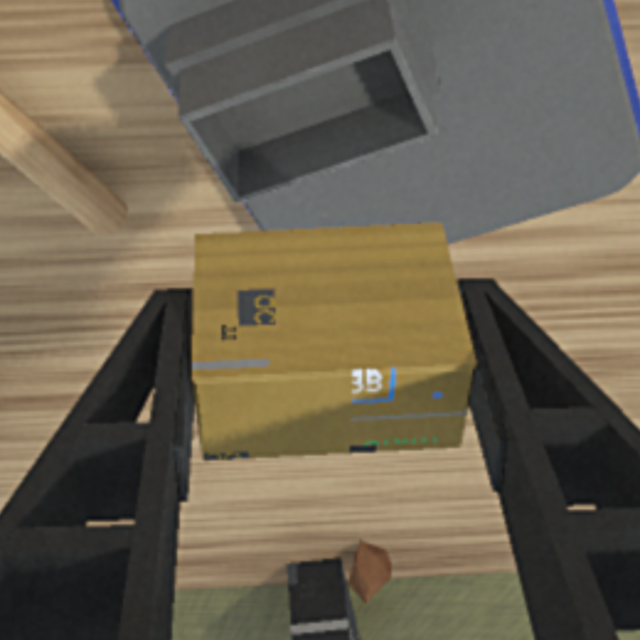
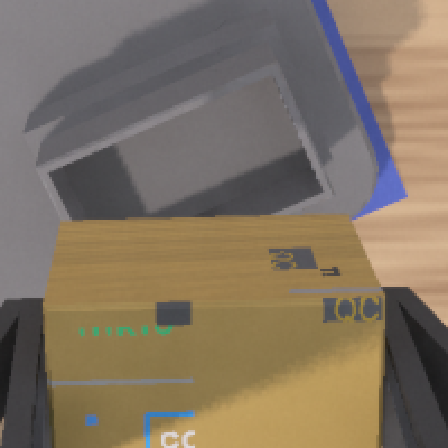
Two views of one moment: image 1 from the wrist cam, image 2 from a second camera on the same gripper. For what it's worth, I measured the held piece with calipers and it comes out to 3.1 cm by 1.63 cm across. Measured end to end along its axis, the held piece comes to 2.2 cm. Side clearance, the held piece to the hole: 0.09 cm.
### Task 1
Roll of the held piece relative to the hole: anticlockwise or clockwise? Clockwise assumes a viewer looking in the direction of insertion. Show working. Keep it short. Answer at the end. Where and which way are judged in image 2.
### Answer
Across its leading end, its midline runs from (69, 288) to (341, 281)
Matched to the hole, that would run from (81, 335) to (331, 232)
So it's rolled about 23° clockwise
So: clockwise
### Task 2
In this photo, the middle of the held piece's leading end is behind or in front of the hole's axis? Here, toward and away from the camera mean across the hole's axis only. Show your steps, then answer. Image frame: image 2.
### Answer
Image 2: leading end at (205, 284), hole at (186, 182)
Image 1: leading end at (317, 268), hole at (310, 127)
Let g be the gap along the axis, d the offset away from image 2's camera, and s the offset to the right in image 2
s ≈ 0.4 mm
In image 2 it looks 11.4 mm out along the axis: 0.33 g + 0.94 d = 11.4
In image 1 it looks 18.4 mm out along the axis: 0.65 g - 0.76 d + 0.04 s = 18.4
Solving: g = 30.1 mm, d = 1.6 mm
So: behind
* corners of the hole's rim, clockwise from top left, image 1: (189, 121), (390, 49), (428, 133), (239, 197)
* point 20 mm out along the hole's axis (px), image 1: (317, 221)
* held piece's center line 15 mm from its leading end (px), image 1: (327, 364)
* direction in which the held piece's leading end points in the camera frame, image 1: [-0.04, -0.64, 0.76]
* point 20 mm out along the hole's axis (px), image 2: (194, 237)
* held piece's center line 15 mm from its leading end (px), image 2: (211, 347)
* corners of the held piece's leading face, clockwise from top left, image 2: (65, 223), (342, 216), (341, 345), (72, 351)
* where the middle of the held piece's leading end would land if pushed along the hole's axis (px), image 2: (191, 193)
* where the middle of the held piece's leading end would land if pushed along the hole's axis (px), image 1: (306, 120)
